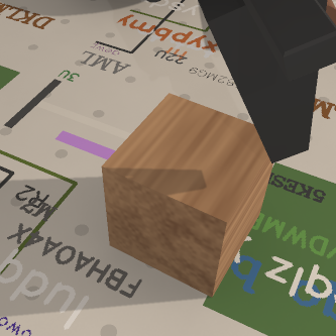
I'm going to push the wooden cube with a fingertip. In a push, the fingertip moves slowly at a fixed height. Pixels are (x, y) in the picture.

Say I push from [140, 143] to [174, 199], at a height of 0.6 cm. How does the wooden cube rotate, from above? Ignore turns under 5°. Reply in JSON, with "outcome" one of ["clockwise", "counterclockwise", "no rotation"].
{"outcome": "clockwise"}
